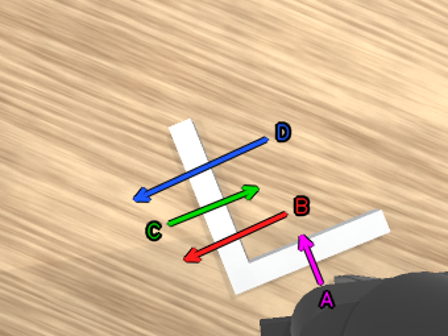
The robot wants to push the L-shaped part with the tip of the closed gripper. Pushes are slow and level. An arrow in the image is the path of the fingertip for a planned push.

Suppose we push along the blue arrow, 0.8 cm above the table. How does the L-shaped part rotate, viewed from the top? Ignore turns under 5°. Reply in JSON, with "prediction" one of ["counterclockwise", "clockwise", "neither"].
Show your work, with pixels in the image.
The push goes from (265, 139) to (136, 198).
In the image, it goes mostly left.
The center of mass is at (259, 223).
The push's line passes above the center of mass.
Pushing left, above the center of mass, turns it counterclockwise.
Answer: {"prediction": "counterclockwise"}
